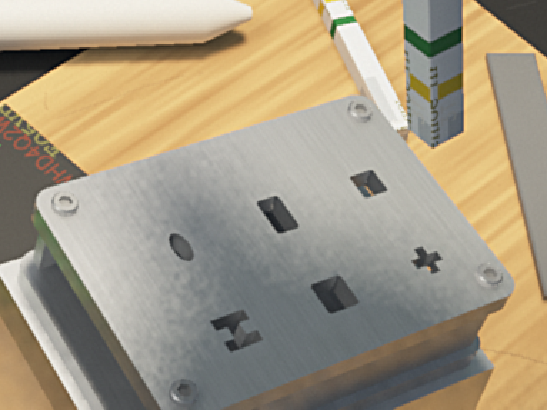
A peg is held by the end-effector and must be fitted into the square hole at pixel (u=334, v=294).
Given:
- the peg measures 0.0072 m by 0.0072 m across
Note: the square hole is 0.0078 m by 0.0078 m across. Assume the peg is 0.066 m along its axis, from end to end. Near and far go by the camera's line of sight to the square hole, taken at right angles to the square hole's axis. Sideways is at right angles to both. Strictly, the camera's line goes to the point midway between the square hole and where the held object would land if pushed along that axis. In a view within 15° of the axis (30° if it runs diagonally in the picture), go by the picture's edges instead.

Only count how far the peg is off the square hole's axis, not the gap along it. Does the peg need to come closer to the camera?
No.
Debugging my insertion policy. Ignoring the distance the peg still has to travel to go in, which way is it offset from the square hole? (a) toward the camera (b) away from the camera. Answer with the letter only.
a
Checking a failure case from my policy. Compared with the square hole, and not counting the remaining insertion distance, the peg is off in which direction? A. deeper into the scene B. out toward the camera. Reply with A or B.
B
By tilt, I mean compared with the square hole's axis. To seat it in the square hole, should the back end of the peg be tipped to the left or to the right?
right
